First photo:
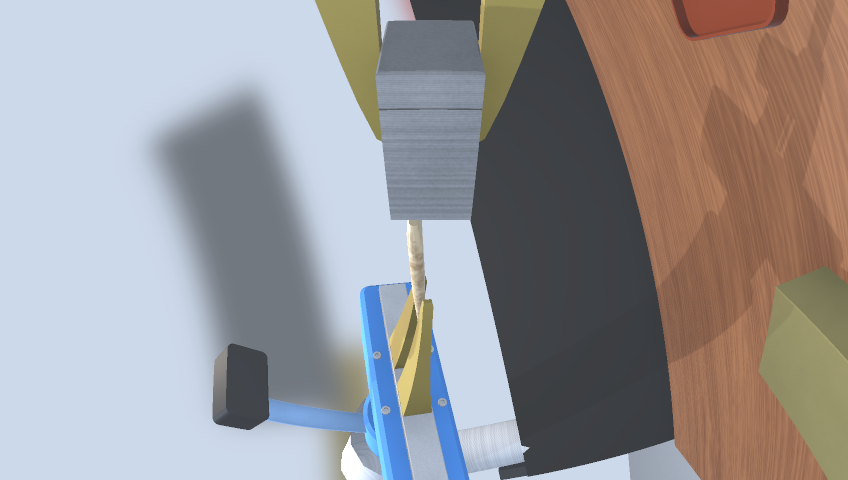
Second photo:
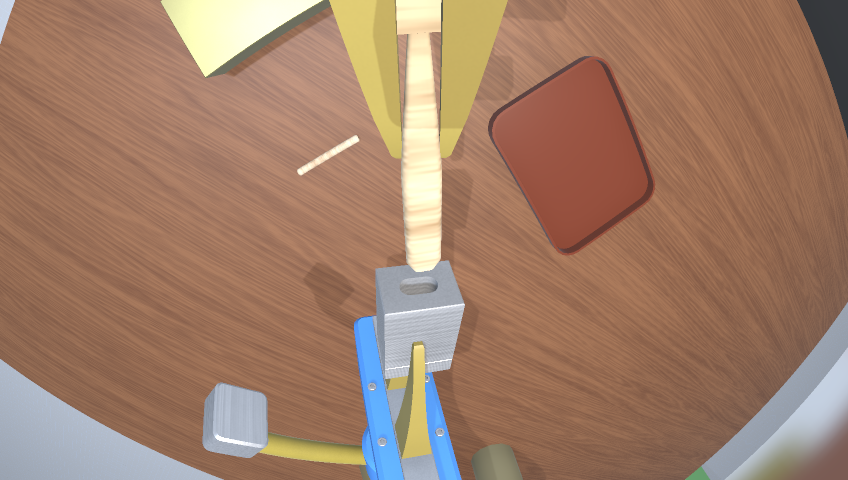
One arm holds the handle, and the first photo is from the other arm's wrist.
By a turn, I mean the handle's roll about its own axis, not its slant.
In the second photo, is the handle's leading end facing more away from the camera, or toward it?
away
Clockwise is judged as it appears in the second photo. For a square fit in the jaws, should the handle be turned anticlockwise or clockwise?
clockwise
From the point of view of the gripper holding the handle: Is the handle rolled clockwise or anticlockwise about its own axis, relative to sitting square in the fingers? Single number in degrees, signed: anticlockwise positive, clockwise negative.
12
